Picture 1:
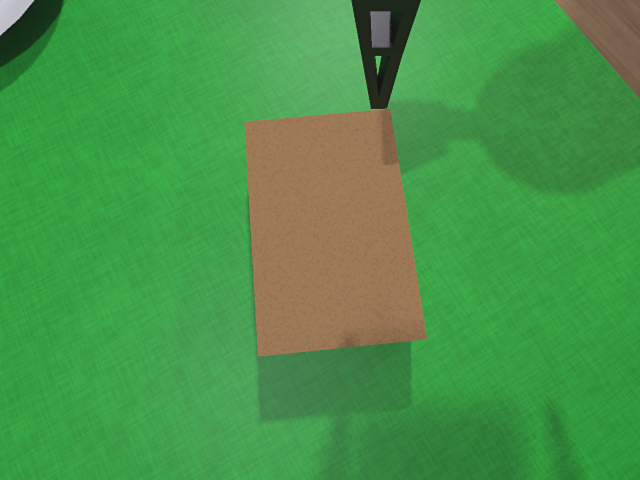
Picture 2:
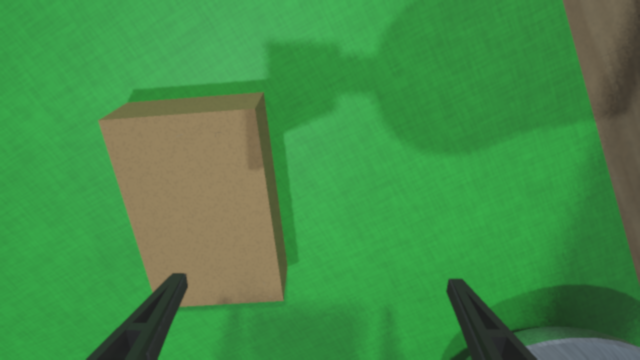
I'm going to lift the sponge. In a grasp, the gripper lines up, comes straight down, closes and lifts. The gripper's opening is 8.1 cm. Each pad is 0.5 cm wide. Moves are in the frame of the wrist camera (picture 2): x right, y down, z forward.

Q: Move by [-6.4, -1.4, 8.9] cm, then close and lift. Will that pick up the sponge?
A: No
